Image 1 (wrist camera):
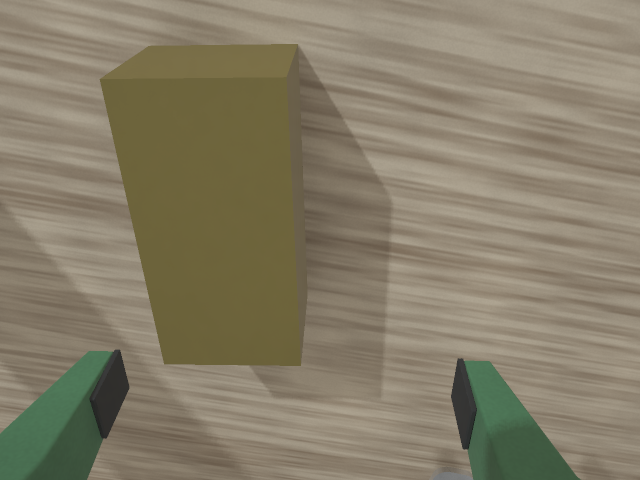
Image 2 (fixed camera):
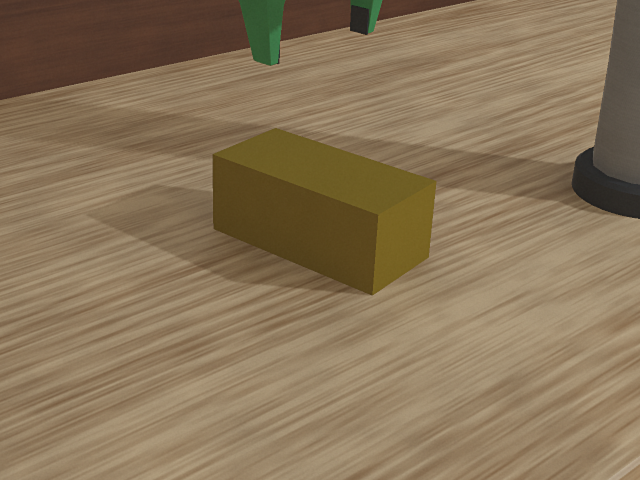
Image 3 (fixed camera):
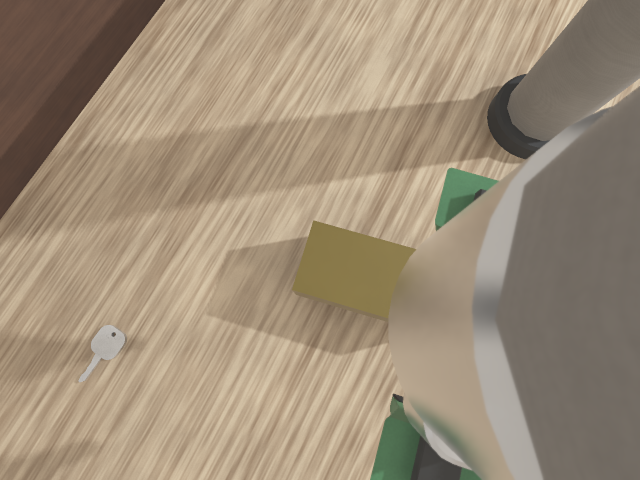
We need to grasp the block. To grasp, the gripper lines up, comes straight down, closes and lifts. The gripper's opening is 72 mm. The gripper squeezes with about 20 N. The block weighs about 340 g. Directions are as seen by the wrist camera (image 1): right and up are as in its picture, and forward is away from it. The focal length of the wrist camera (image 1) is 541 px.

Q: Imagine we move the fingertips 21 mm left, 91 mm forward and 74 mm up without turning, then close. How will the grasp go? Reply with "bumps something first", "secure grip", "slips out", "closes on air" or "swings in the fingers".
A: bumps something first
